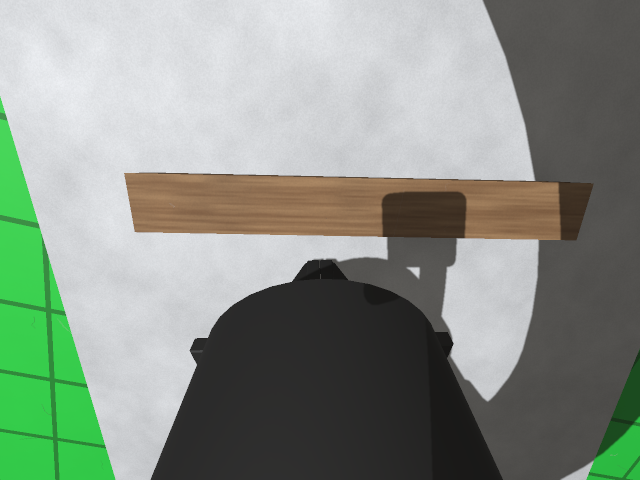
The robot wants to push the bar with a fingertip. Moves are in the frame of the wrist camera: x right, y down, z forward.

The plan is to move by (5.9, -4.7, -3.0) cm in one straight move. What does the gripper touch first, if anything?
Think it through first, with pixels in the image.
Path of the gripper's tip: (319, 266) to (452, 169)
Height above the table: 0.7 cm to 2.4 cm
After 2.7 cm, a finger hits the bar at (368, 232).
Answer: The bar
